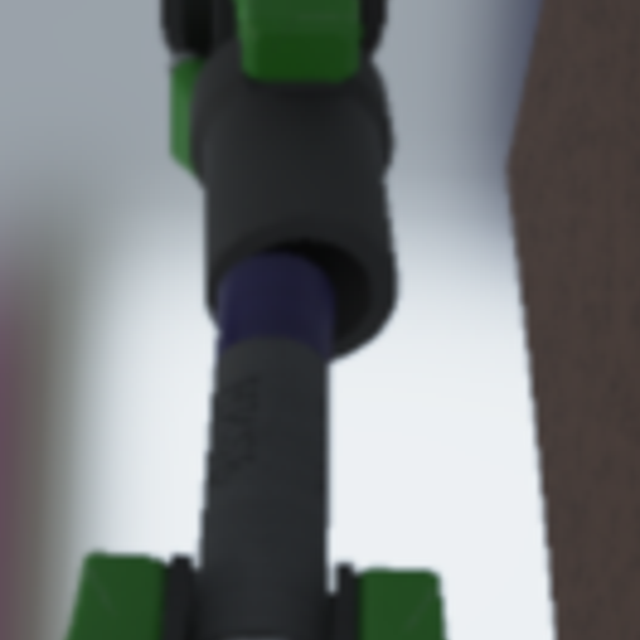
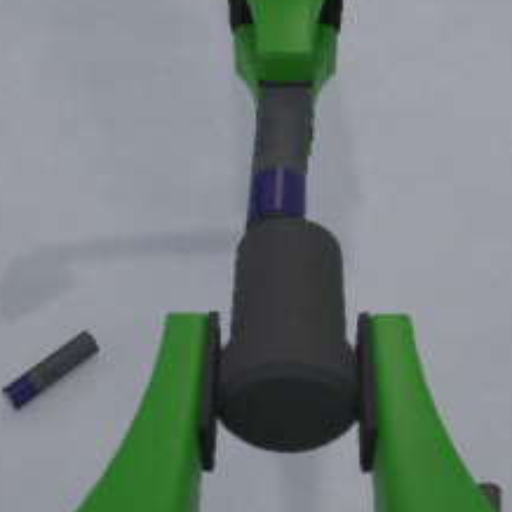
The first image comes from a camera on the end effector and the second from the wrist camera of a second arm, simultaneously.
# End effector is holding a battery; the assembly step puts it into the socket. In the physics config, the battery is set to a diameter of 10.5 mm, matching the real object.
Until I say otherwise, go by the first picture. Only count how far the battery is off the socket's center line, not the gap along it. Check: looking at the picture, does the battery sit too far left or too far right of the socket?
Too far left

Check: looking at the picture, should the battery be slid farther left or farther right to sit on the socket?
Farther right

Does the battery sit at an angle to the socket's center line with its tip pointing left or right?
right

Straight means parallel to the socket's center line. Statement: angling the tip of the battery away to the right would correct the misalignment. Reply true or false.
false

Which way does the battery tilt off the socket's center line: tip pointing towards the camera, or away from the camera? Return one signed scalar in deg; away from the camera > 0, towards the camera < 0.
-1.4

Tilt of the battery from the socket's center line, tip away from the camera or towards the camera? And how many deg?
towards, 1.4 degrees

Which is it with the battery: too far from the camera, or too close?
Too close to the camera, 2.7 mm.

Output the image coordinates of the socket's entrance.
(302, 295)

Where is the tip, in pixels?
(276, 296)

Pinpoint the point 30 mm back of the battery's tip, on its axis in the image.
(264, 539)

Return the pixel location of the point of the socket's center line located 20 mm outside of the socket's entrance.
(312, 441)

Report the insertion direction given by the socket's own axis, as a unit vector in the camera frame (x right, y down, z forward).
[-0.04, -0.68, 0.74]

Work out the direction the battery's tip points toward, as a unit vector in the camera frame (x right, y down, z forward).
[0.02, -0.70, 0.72]

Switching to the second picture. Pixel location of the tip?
(275, 232)

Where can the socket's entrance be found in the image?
(289, 257)

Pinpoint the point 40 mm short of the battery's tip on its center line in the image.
(284, 98)

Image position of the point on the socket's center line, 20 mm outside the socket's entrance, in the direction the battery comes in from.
(289, 186)

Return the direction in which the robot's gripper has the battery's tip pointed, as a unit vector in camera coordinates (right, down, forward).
[-0.04, 0.73, -0.69]

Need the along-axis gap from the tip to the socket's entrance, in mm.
3.3 mm

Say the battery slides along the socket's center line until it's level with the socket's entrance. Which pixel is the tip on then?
(274, 245)

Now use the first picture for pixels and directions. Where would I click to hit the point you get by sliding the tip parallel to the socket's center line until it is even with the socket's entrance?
(274, 274)

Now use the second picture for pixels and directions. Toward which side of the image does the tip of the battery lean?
Left
